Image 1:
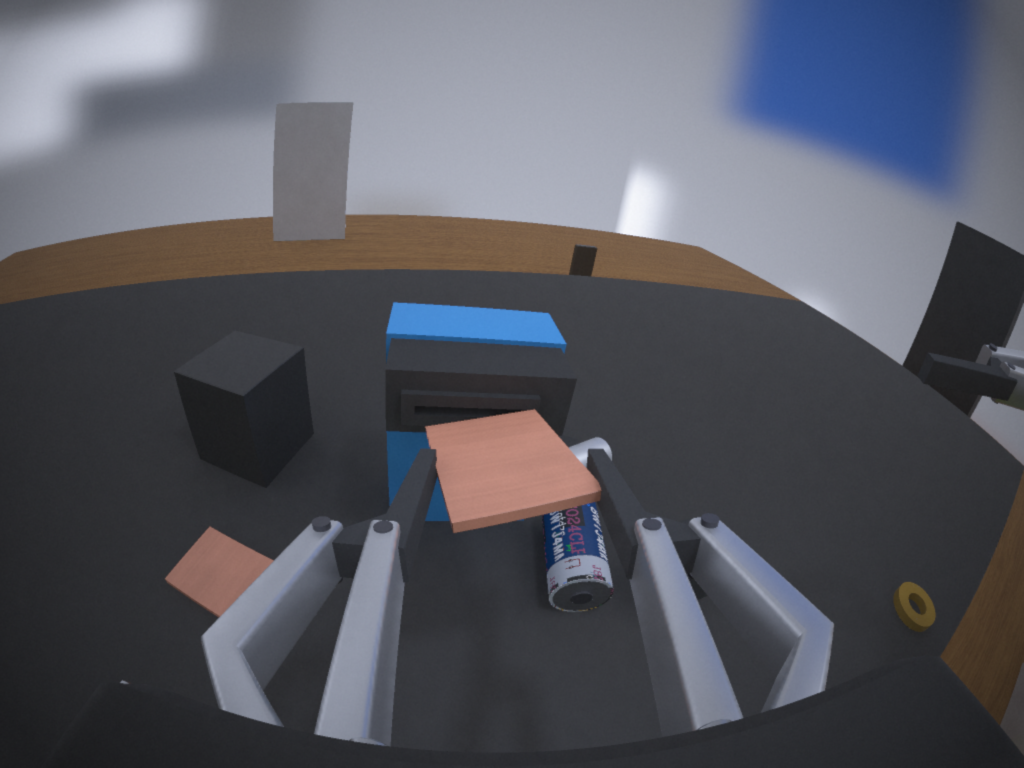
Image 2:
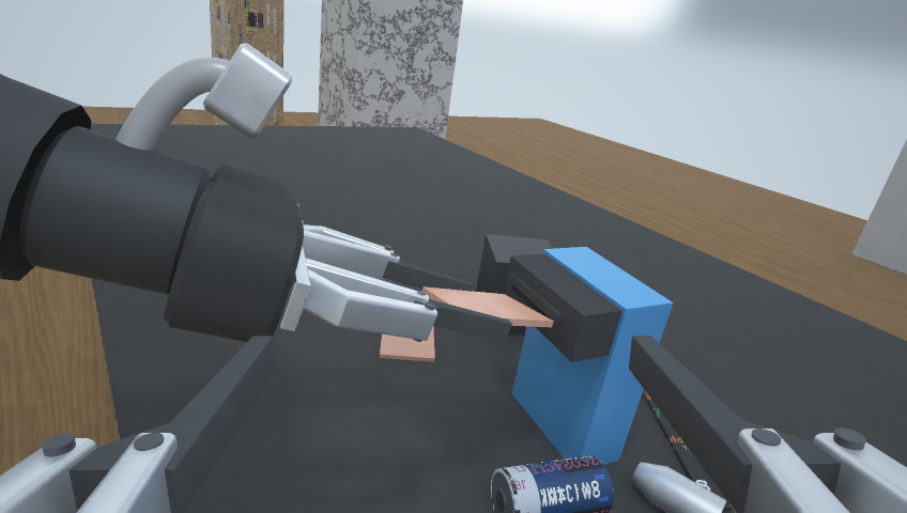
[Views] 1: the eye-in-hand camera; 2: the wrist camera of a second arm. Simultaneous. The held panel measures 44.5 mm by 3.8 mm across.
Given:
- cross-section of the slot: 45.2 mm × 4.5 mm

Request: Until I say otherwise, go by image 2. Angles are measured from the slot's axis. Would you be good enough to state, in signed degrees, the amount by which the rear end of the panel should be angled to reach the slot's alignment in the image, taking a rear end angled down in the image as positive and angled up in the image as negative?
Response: +8°

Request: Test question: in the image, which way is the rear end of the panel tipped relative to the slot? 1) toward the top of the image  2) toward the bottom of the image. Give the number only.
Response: 1

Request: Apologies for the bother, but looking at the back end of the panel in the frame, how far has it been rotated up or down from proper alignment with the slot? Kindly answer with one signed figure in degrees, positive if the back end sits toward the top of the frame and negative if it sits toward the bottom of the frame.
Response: +8°

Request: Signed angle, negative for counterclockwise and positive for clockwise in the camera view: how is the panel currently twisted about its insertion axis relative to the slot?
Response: -8°

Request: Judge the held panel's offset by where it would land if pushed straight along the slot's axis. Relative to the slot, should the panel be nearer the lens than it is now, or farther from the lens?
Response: Farther

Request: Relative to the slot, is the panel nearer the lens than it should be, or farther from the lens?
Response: Nearer

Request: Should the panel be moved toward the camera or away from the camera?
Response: away from the camera

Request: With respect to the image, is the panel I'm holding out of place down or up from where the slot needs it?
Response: down

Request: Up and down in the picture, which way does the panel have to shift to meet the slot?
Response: Up

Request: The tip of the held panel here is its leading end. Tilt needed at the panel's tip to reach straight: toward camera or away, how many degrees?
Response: Toward, 12°

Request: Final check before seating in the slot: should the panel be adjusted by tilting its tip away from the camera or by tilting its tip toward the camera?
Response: It should be adjusted by tilting its tip 12° toward the camera.

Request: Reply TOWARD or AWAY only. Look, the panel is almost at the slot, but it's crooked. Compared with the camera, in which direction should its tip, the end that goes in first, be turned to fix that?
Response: TOWARD
